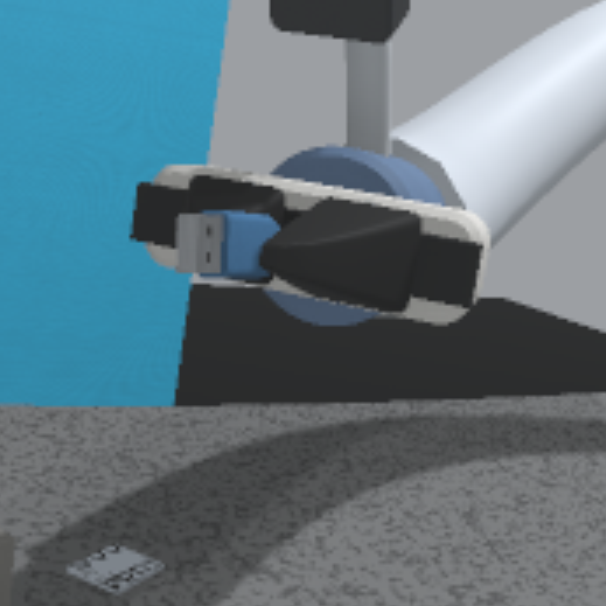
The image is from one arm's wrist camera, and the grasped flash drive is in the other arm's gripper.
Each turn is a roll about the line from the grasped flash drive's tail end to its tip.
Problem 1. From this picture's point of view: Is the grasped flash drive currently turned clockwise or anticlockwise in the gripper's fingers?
Anticlockwise
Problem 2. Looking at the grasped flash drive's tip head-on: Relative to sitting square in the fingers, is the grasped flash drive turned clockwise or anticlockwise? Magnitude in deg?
9° anticlockwise
